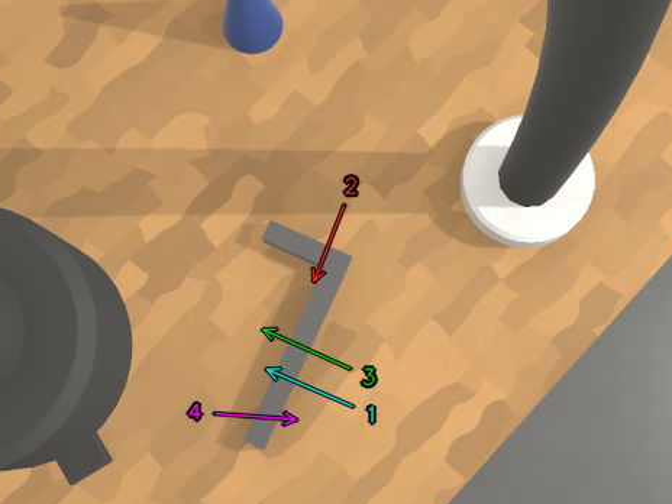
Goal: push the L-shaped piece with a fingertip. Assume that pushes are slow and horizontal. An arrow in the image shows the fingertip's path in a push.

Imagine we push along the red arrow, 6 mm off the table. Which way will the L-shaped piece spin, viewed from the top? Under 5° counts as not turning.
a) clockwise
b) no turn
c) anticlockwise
b
